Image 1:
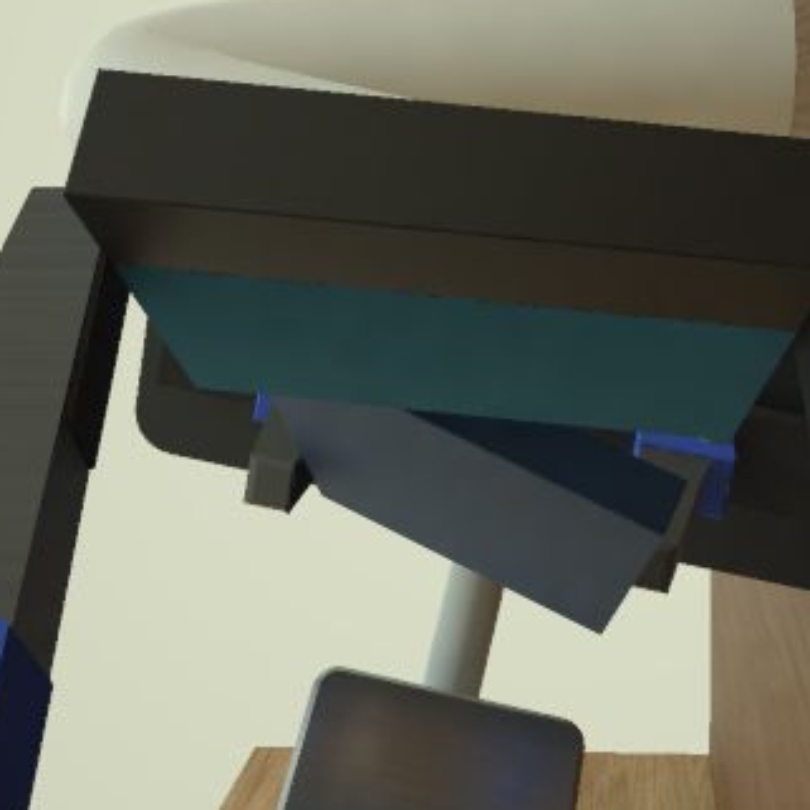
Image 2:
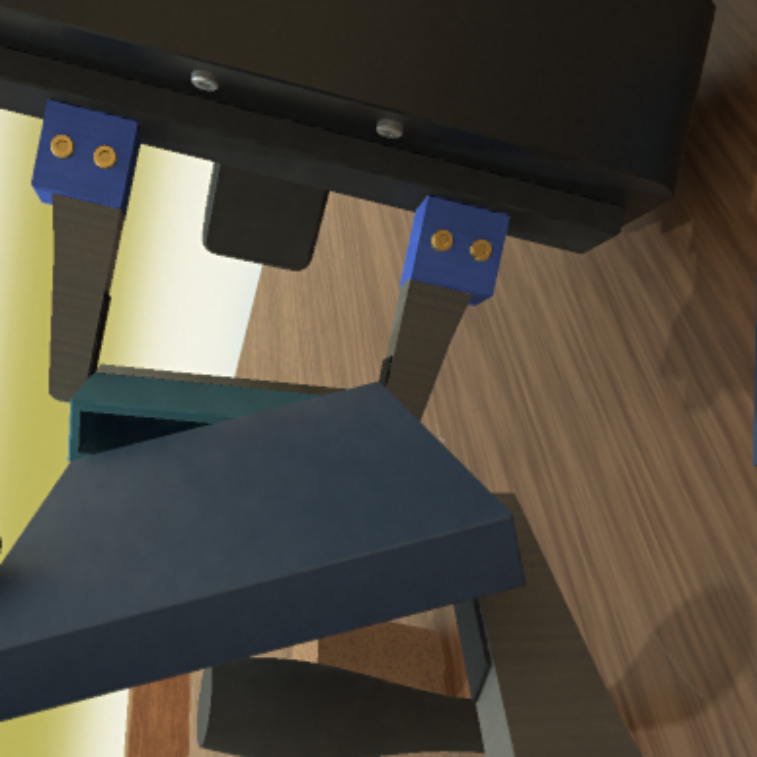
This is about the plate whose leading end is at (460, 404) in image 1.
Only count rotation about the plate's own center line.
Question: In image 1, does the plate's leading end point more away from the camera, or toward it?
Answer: toward

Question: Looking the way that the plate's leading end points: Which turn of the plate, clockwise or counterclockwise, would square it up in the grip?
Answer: clockwise

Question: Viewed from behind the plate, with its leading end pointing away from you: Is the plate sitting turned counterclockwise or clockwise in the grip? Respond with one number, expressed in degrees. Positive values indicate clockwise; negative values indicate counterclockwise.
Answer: -14

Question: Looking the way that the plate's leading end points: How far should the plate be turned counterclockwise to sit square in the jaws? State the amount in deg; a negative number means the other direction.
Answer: -14
